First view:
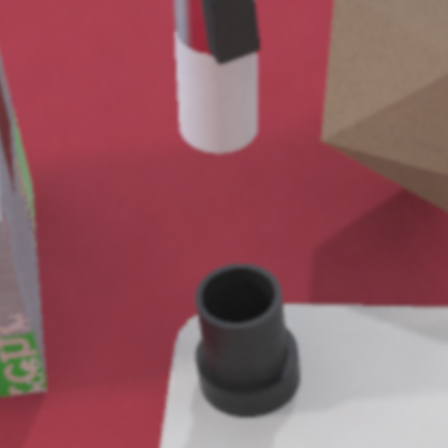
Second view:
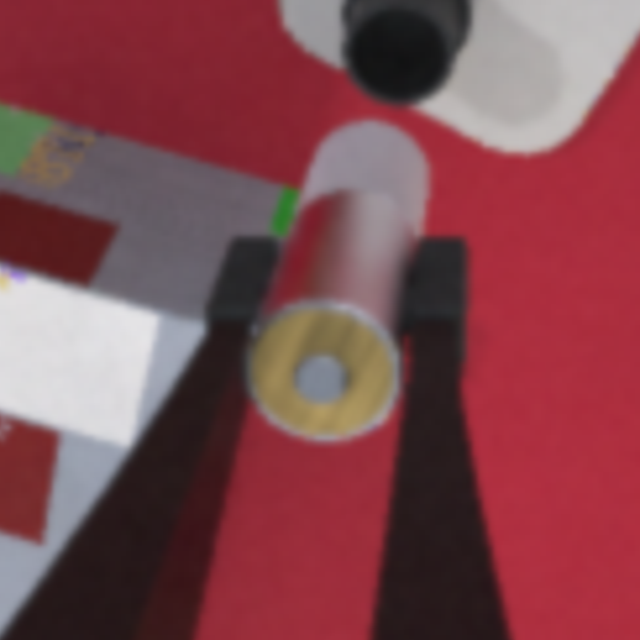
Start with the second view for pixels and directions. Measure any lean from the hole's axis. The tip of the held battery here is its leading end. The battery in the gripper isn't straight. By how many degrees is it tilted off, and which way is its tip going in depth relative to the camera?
5°, tip away from the camera

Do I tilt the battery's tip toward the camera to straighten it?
Yes.

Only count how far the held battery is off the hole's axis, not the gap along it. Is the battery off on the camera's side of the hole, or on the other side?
the camera's side

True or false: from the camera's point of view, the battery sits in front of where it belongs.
True

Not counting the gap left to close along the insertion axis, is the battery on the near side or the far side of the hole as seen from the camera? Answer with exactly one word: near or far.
near
